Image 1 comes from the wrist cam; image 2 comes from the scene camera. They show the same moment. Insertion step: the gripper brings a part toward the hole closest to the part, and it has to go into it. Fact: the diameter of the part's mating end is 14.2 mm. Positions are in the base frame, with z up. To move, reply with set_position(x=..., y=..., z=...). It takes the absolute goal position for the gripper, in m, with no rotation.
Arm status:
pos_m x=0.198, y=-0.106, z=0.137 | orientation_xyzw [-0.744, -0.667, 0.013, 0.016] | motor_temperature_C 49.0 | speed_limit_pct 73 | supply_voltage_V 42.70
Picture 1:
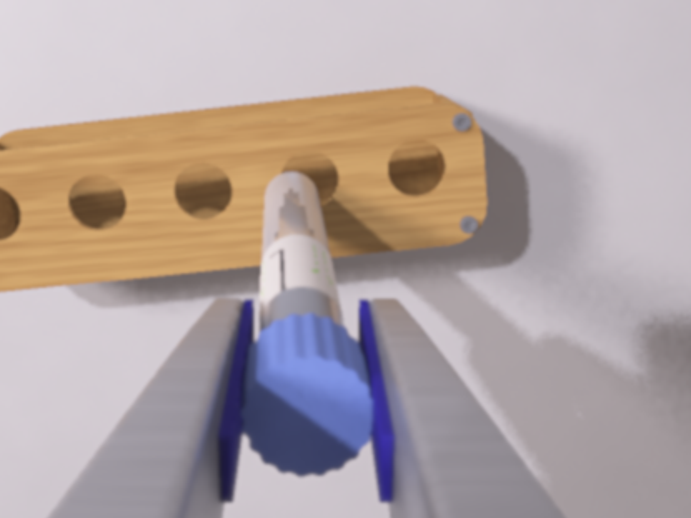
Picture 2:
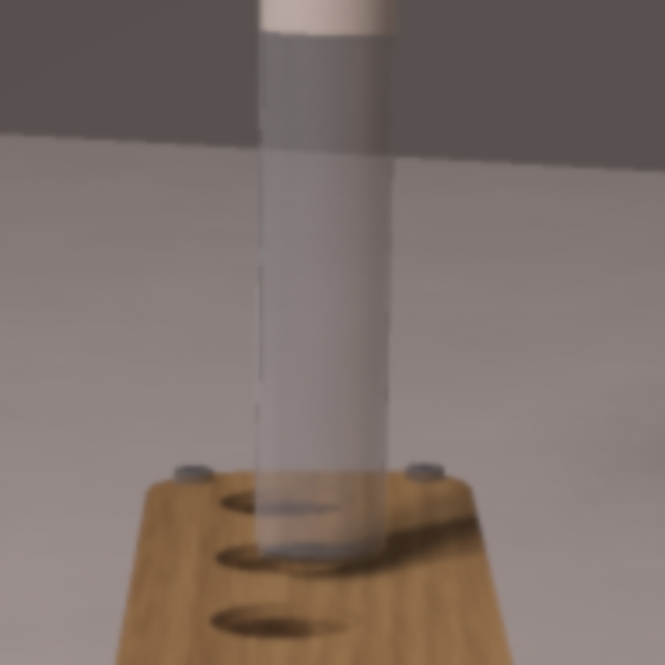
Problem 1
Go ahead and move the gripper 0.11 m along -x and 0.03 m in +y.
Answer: set_position(x=0.088, y=-0.076, z=0.137)
